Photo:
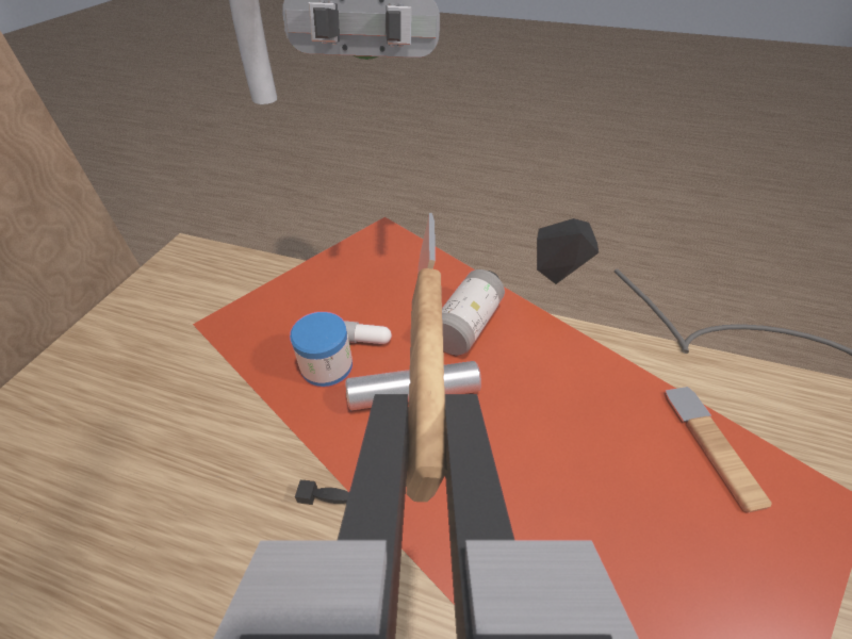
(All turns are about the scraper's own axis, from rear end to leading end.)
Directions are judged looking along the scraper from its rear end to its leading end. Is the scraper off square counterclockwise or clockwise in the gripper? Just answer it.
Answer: Clockwise

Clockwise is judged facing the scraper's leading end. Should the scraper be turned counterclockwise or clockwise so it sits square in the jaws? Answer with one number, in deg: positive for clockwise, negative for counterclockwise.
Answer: 11

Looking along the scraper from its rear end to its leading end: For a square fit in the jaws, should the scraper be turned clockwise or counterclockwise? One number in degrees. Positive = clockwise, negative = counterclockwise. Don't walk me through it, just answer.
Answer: -11
